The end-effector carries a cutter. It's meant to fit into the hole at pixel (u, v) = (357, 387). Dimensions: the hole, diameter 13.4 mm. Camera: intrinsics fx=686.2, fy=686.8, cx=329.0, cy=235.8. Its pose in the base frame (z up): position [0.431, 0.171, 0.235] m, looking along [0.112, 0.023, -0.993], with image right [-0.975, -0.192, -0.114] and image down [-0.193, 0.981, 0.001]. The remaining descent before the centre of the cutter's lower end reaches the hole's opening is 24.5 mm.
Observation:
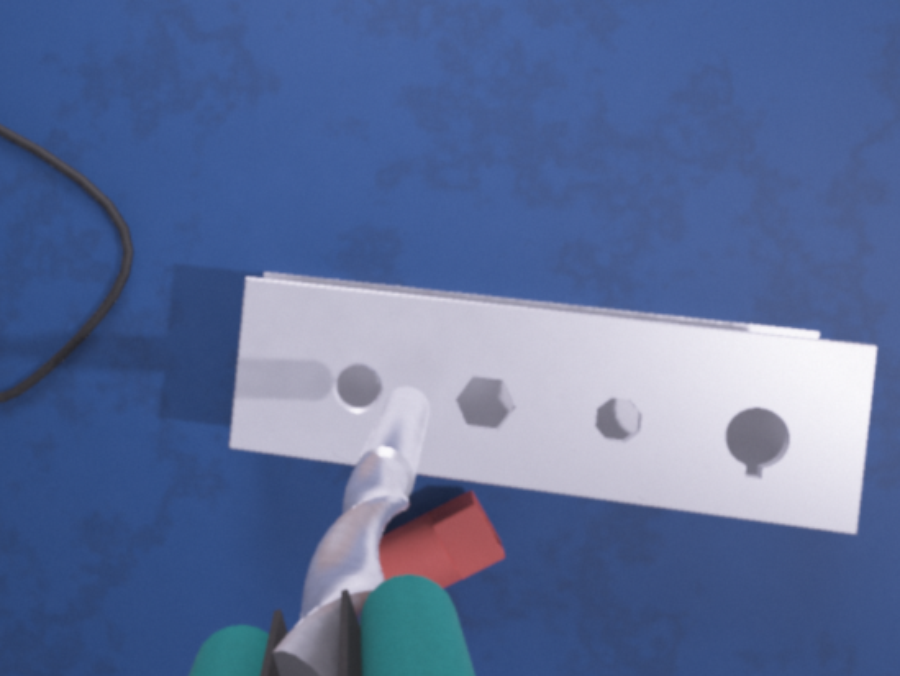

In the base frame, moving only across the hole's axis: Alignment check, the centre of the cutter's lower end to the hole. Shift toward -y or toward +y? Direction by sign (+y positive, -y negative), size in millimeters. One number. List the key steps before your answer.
Move to the right ≈ -14.9 mm, along [-0.98, -0.19, 0.00]
Move toward the bottom of the picture ≈ 0.6 mm, along [-0.19, 0.98, 0.00]
y: -14.9 × -0.19 + 0.6 × 0.98 = 3.4 mm
=> 3.4
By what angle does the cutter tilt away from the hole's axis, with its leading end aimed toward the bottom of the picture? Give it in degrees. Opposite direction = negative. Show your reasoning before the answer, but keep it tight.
Leading end at (407, 407)
50 mm back along its center line: (382, 481)
If it were straight, that would be at (407, 473)
The difference has a component of 9.5 px toward the bottom of the picture
At about 5.28 px/mm, that's 9.5 / 5.28 = 1.8 mm
Its tail end leans asin(1.8 / 50) = 2° that way, so its leading end points toward the top of the picture
=> -2
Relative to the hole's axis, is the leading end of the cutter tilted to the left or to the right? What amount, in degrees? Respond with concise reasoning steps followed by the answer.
Leading end at (407, 407)
50 mm back along its center line: (382, 481)
If it were straight, that would be at (407, 473)
The difference has a component of 25.0 px to the left
At about 5.31 px/mm, that's 25.0 / 5.31 = 4.7 mm
Its tail end leans asin(4.7 / 50) = 5° that way, so its leading end points to the right
=> right, 5°
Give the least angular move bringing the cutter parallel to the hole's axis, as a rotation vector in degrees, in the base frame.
[3, -5, 0]
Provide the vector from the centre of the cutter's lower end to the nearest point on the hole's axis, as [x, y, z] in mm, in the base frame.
[14.5, 3.5, 0.0]
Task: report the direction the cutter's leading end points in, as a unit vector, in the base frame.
[-0.09, -0.05, -0.99]
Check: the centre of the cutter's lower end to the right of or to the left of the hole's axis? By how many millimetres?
right, 14.9 mm
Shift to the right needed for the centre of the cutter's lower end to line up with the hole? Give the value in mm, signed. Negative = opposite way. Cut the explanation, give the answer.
-14.9
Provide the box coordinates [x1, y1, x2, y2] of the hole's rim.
[335, 365, 380, 410]
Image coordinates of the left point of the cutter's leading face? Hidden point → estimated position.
(390, 406)
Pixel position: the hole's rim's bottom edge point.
(357, 409)
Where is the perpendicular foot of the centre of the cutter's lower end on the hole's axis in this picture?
(350, 408)
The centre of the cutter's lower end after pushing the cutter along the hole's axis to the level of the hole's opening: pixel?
(407, 386)
